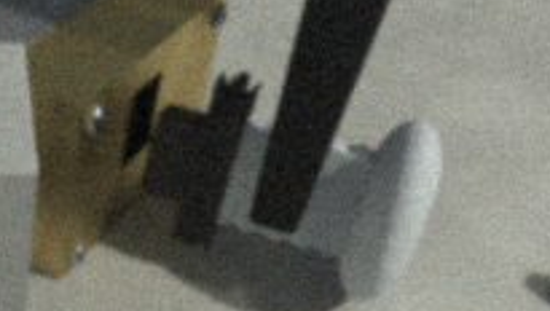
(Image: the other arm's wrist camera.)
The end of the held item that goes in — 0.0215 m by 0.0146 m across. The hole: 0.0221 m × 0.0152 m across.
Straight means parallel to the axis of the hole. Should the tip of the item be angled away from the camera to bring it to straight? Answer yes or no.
yes
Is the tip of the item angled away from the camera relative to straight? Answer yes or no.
no
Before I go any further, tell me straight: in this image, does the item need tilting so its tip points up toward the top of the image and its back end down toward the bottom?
Yes
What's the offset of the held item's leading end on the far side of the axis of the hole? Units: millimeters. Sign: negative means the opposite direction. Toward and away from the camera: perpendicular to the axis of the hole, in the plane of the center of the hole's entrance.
3.5
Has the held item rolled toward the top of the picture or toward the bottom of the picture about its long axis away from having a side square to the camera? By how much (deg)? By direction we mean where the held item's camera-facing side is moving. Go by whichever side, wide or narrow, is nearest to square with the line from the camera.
14° down
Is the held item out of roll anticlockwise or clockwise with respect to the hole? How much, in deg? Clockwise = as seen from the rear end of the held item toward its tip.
20° clockwise
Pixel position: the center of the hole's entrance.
[141, 120]
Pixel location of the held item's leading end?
[153, 146]
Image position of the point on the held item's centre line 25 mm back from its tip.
[247, 172]
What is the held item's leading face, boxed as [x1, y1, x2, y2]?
[138, 103, 168, 189]
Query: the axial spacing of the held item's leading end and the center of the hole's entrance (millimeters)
4.5
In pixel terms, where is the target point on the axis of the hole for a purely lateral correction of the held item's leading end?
[156, 126]
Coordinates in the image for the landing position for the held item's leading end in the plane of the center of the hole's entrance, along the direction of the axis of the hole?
[138, 139]
